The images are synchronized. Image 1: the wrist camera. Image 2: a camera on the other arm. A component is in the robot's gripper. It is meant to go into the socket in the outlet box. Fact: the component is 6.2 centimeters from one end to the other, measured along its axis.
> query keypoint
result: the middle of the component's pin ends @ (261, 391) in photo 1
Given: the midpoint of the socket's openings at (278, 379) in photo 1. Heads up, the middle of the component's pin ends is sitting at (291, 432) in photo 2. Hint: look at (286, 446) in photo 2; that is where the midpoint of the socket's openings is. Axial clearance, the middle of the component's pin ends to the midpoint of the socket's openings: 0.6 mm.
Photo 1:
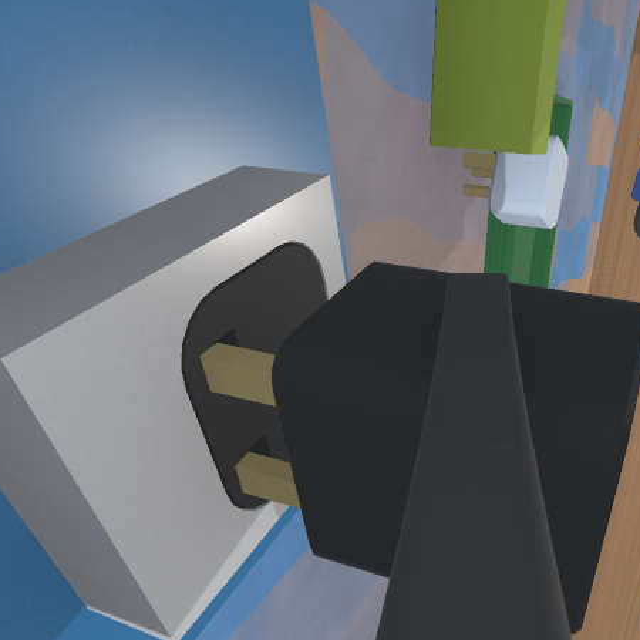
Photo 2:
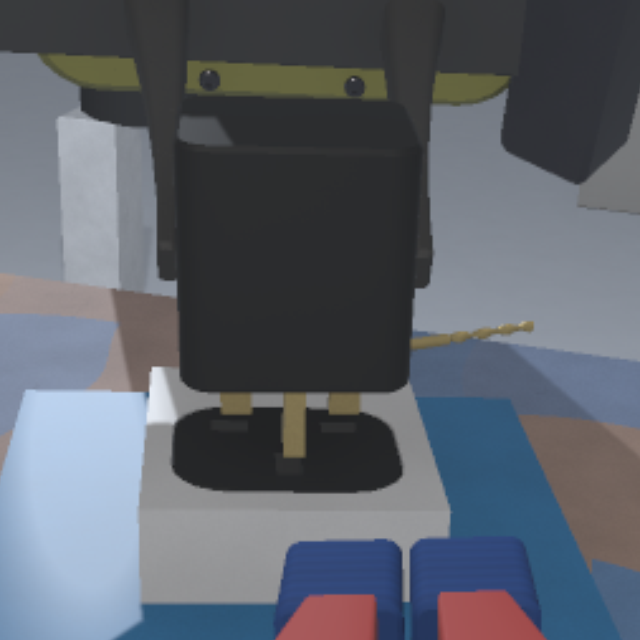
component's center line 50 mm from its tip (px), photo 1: (540, 455)

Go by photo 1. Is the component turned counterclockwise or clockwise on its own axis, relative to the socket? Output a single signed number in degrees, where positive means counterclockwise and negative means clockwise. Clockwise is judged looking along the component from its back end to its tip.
-1
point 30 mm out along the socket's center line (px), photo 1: (428, 414)
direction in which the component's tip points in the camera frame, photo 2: [-0.05, 0.85, 0.52]
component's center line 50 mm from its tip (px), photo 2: (295, 185)
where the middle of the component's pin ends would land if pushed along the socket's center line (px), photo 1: (259, 390)
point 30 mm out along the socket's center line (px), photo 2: (291, 300)

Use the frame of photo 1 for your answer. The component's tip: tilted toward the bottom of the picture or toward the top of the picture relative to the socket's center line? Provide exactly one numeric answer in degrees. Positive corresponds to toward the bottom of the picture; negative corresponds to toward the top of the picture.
0
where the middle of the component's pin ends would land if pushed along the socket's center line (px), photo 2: (291, 434)

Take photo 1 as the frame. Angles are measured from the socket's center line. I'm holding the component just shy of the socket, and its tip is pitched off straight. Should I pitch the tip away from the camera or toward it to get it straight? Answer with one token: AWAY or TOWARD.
AWAY

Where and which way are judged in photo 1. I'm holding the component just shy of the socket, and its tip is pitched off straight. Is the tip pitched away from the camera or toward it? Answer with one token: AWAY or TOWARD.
TOWARD

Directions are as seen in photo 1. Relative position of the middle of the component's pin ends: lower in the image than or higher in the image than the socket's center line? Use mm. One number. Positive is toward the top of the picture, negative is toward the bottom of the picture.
-3

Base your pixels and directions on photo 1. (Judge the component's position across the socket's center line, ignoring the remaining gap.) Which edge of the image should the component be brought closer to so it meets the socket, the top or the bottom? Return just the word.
top

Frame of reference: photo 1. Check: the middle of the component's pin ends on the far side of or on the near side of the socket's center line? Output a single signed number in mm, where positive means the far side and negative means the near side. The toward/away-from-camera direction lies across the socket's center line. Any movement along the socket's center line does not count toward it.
-5

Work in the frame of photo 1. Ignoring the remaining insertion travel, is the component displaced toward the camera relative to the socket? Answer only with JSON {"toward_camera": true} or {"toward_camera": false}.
{"toward_camera": true}

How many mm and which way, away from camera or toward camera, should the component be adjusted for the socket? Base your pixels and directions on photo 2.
6 mm toward the camera.
